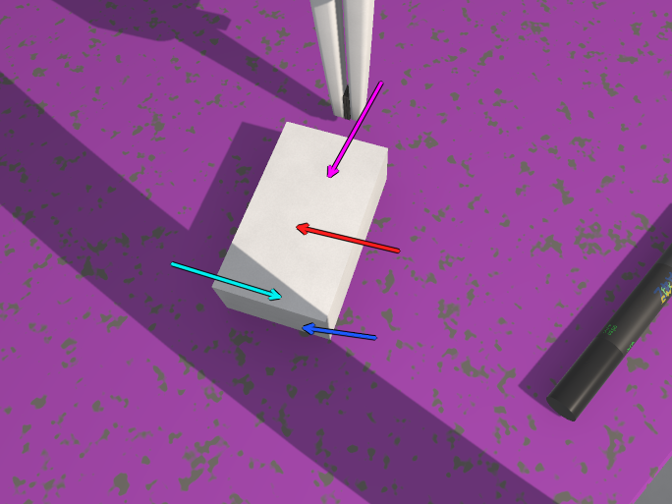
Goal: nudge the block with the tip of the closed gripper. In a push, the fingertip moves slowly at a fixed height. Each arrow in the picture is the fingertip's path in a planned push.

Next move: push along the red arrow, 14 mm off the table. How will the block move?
It slides along with almost no turn.
